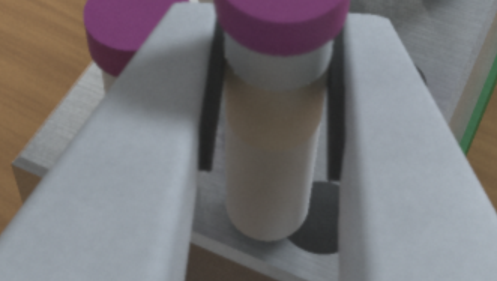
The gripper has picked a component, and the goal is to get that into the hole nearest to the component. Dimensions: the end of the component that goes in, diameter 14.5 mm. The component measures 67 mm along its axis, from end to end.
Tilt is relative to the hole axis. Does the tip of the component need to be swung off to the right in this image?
Yes.
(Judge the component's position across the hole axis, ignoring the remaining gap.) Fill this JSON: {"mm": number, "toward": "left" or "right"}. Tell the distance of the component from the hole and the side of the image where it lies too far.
{"mm": 9.8, "toward": "left"}
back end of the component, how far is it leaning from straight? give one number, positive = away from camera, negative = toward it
-8°
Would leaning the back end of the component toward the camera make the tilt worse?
Yes
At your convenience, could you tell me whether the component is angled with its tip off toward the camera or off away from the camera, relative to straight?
Away
